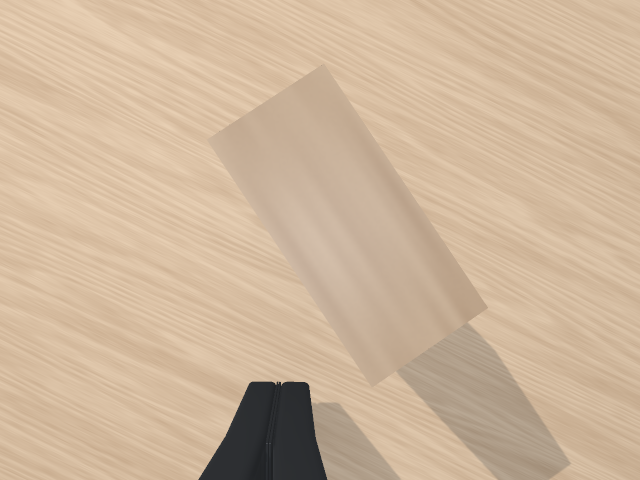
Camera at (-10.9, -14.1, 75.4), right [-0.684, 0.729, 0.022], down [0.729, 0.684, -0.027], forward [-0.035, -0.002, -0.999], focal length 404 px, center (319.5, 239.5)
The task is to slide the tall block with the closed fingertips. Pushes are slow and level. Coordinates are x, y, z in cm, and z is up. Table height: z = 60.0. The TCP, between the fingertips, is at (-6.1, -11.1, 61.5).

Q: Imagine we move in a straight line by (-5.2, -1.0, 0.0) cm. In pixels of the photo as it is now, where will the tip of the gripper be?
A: (362, 281)

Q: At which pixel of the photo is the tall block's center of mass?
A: (333, 234)

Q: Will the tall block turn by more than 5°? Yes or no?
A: Yes

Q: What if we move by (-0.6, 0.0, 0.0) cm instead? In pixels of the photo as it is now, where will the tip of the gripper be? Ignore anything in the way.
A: (290, 400)
